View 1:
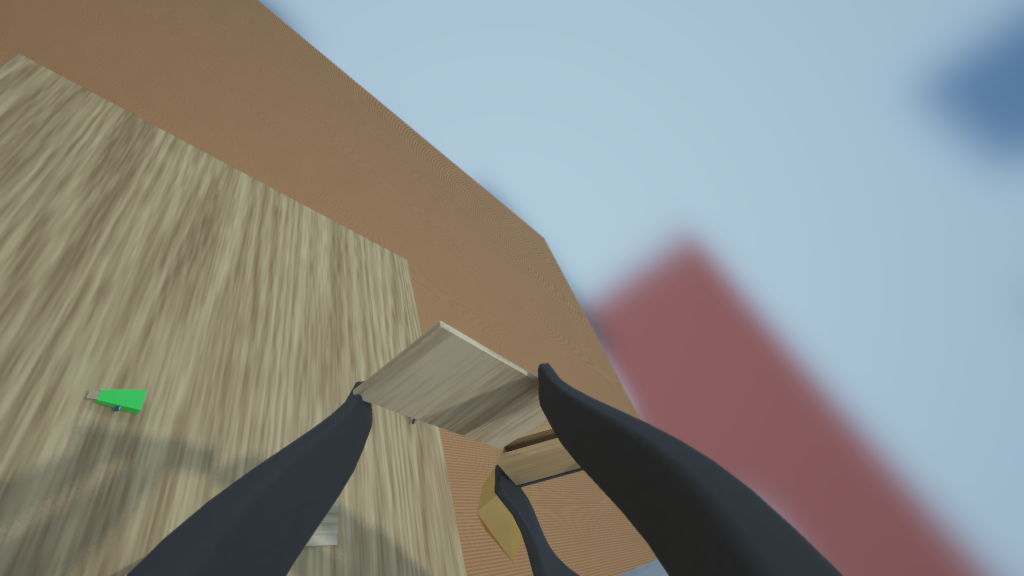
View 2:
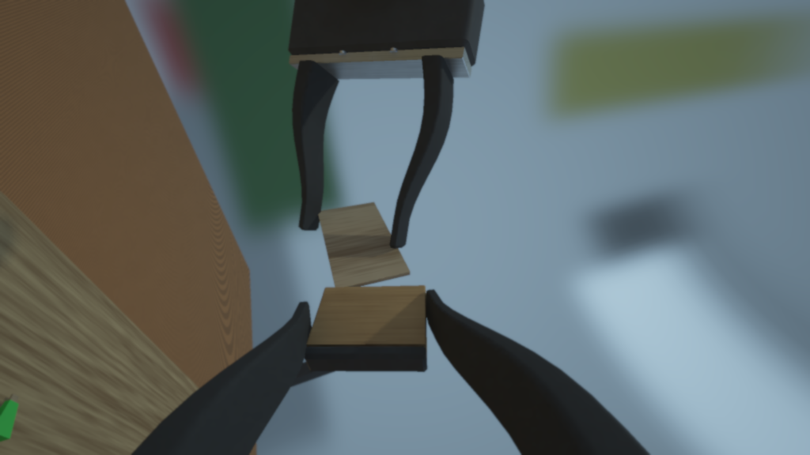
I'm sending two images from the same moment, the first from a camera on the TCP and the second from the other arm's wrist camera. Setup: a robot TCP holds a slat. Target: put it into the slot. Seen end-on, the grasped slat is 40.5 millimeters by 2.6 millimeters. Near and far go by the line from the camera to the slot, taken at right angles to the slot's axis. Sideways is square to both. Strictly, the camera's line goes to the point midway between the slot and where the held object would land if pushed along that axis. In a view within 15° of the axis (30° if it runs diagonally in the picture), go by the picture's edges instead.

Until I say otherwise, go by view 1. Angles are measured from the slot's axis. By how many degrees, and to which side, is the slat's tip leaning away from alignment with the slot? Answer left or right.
21 degrees, right
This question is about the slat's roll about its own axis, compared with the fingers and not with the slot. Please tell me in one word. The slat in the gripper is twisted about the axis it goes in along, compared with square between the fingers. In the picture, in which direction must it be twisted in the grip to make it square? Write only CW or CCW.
CW
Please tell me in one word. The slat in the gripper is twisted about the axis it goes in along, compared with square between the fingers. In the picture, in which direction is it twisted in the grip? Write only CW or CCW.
CCW
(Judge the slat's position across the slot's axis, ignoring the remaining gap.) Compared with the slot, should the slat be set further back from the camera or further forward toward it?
Further forward
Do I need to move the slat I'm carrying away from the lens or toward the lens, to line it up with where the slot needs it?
I need to move it toward the lens.
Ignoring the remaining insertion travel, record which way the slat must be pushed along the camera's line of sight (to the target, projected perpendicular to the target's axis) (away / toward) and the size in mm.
Toward, 2.1 mm
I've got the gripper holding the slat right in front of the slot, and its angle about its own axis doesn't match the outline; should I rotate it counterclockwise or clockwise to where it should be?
Rotate it 5° clockwise.
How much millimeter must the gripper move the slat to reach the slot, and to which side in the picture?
1.7 mm to the right
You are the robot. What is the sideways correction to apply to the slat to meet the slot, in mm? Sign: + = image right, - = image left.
+1.7 mm
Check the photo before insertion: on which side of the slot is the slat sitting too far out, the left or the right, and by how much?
The left, 1.7 mm
